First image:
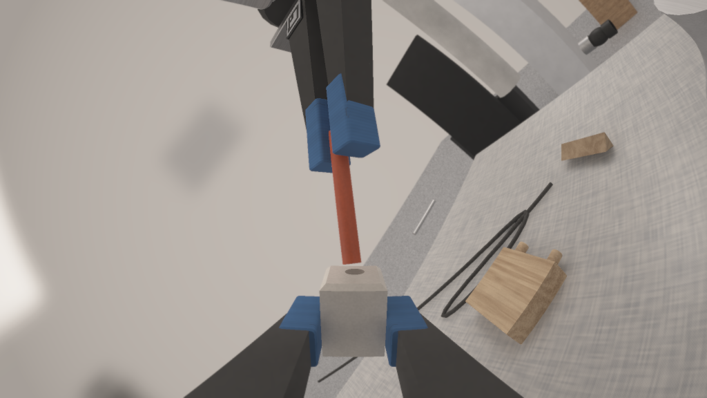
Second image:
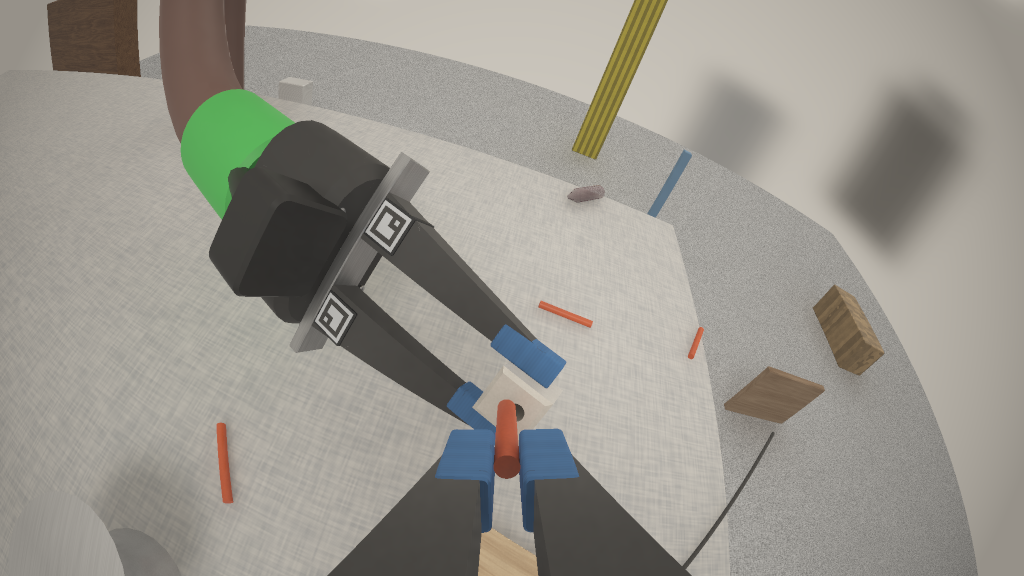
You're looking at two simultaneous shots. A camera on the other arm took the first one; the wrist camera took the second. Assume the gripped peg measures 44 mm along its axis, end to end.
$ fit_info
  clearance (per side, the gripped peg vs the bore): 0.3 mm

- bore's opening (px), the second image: [515, 412]
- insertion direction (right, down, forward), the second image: [0.26, 0.05, 0.96]
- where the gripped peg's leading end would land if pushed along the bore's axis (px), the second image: [509, 405]
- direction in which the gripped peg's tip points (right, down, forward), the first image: [0.12, 0.97, -0.21]

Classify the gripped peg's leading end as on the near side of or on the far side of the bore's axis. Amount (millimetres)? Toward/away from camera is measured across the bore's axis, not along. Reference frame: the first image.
near side, 3 mm
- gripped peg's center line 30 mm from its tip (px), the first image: [341, 170]

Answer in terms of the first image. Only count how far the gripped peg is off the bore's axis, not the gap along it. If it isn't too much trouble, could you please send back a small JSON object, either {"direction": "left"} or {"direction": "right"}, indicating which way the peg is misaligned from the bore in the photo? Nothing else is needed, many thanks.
{"direction": "left"}
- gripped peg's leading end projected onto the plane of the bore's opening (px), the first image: [352, 274]
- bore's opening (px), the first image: [354, 271]

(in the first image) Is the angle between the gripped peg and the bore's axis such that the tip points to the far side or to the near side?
near side

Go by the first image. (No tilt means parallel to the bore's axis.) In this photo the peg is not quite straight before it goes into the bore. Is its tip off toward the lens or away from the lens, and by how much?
Toward the lens, 15.0°
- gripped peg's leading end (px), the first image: [352, 263]
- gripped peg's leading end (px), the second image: [506, 407]

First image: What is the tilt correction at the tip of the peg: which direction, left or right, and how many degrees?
Left, 6.8°

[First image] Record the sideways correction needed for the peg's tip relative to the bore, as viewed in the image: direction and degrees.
Left, 6.8°
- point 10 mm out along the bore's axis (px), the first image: [354, 241]
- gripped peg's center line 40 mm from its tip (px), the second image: [506, 459]

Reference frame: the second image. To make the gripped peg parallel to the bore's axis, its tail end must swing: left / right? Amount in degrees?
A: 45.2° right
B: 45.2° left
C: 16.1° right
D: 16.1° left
D

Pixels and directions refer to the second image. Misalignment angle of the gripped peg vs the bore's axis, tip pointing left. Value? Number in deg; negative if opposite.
16.1

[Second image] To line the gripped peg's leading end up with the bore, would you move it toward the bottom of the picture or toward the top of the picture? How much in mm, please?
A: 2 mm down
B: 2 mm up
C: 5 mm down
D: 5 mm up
A

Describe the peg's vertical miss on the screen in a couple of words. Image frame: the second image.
Too far up
